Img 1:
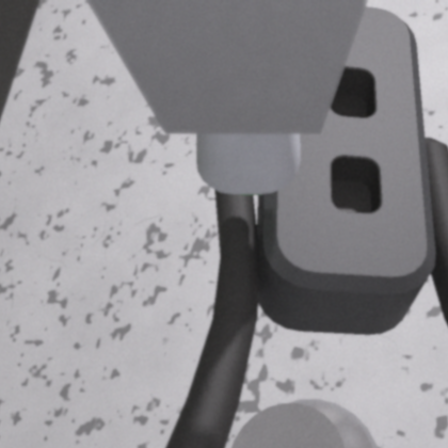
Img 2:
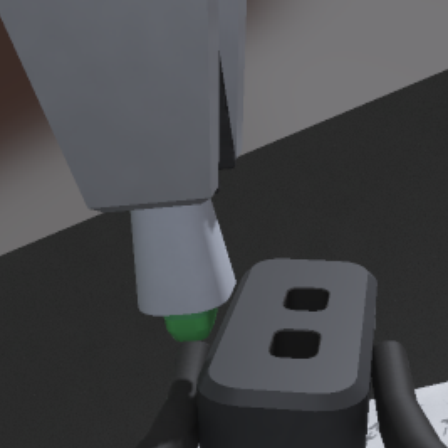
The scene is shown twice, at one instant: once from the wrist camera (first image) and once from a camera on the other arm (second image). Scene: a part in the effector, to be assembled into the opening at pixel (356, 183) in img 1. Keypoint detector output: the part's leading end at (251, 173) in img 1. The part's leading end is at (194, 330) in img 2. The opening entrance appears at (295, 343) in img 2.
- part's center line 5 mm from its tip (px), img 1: (248, 151)
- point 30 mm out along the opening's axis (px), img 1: (410, 23)
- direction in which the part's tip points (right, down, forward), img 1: [0.00, 0.41, 0.91]
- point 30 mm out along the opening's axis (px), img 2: (297, 142)
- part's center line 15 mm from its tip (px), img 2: (176, 236)
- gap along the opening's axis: 1 mm
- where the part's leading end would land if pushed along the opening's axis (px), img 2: (195, 339)
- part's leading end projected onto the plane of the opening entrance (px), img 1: (250, 179)

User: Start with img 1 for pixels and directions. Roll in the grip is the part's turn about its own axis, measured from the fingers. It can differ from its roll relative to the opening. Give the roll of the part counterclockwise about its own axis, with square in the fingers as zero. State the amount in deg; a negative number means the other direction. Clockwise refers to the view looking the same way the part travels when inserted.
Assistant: 0

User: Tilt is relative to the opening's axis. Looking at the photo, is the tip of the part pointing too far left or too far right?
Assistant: It's pointing too far right.

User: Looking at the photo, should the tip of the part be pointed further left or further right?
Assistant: It should be pointed further left.

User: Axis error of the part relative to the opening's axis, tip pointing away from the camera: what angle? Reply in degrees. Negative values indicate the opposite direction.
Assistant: 2

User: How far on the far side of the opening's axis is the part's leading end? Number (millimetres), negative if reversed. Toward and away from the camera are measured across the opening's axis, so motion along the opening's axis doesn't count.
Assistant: -4

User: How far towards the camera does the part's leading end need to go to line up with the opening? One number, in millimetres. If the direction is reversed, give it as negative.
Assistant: -4

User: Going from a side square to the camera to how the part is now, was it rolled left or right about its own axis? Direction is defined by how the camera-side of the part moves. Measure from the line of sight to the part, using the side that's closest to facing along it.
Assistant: left
